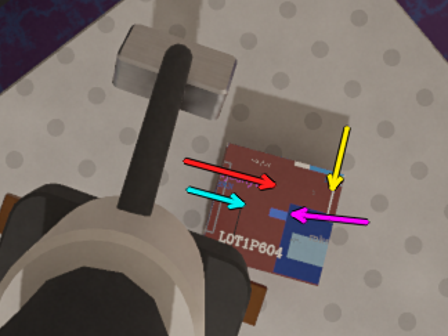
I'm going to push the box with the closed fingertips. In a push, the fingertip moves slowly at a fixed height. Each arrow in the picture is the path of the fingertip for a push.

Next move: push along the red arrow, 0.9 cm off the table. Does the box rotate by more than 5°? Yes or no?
Yes
